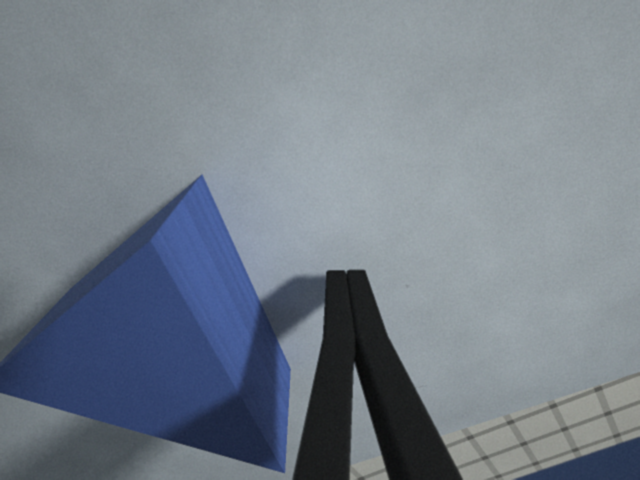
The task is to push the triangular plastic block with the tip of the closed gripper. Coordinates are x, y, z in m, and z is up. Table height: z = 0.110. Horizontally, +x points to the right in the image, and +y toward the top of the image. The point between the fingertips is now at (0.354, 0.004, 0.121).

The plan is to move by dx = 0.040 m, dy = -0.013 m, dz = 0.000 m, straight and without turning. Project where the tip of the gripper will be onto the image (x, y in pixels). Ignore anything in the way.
(462, 314)

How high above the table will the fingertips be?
0.011 m

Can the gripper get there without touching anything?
Yes.
